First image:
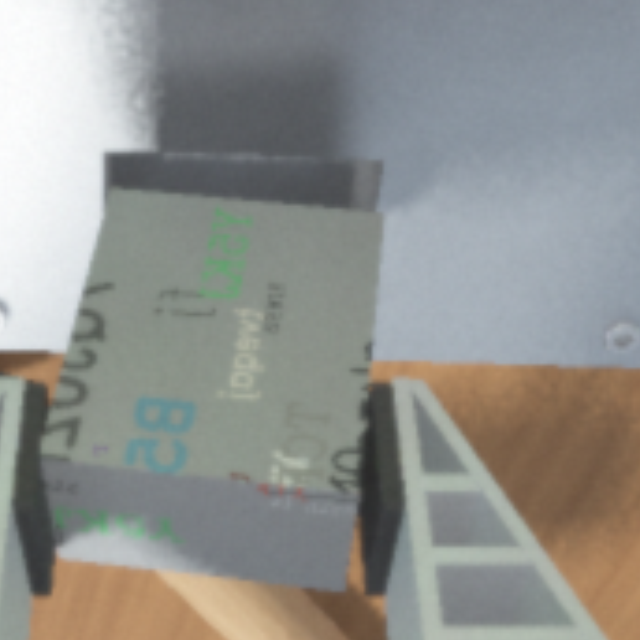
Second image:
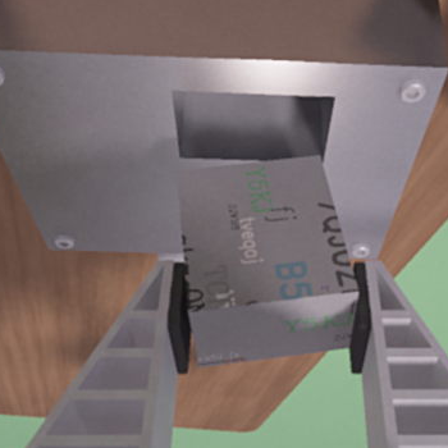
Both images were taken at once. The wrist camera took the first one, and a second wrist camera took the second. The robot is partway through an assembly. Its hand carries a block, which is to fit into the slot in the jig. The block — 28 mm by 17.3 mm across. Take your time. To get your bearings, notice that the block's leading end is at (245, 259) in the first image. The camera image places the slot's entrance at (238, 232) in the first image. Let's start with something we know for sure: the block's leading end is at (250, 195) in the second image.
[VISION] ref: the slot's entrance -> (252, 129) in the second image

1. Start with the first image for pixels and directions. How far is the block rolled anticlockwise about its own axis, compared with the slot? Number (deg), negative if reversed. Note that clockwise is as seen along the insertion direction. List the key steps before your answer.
Across its leading end, its midline runs from (116, 246) to (377, 272)
Matched to the slot, that would run from (115, 242) to (376, 276)
So it's rolled about 3° anticlockwise
=> 3
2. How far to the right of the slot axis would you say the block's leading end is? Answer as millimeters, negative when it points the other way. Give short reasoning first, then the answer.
Leading end at (245, 259), slot at (238, 232)
Gap along the axis ≈ 12.6 mm
Pushed straight in, it lands at (242, 194)
Its miss has a component of 5.6 px to the right
Scale that way ≈ 8.71 px/mm
Offset = 5.6 / 8.71 = 0.6 mm
=> 0.6
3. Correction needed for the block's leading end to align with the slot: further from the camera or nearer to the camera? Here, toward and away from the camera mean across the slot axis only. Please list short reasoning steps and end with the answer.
The first image: leading end at (245, 259), slot at (238, 232)
The second image: leading end at (250, 195), slot at (252, 129)
Let g be the gap along the axis, d the offset away from the first image's camera, and s the offset to the right in the first image
s ≈ 0.6 mm
In the first image it looks 2.8 mm out along the axis: 0.57 g + 0.82 d = 2.8
In the second image it looks 13.0 mm out along the axis: 0.76 g - 0.64 d + 0.06 s = 13.0
Solving: g = 12.6 mm, d = -5.3 mm
=> Further
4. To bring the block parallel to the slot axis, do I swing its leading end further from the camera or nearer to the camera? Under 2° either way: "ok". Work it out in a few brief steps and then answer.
If it were straight, the block would be seen about 36° from end-on
It's seen about 47° from end-on
Its tail end leans 47 - 36 = 11° further from the camera, so its leading end points nearer to the camera
=> Further
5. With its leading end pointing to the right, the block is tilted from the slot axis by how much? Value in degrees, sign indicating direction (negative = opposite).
9
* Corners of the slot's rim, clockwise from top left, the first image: (101, 149), (384, 159), (361, 307), (104, 299)
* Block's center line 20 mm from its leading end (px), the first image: (219, 408)
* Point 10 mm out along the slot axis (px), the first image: (240, 284)
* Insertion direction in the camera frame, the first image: [-0.01, -0.69, 0.73]
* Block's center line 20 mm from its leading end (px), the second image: (263, 270)
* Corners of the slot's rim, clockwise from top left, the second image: (171, 90), (335, 96), (323, 163), (179, 158)
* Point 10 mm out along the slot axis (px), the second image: (251, 168)
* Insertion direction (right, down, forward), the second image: [0.01, -0.89, 0.45]
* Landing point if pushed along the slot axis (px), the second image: (251, 145)
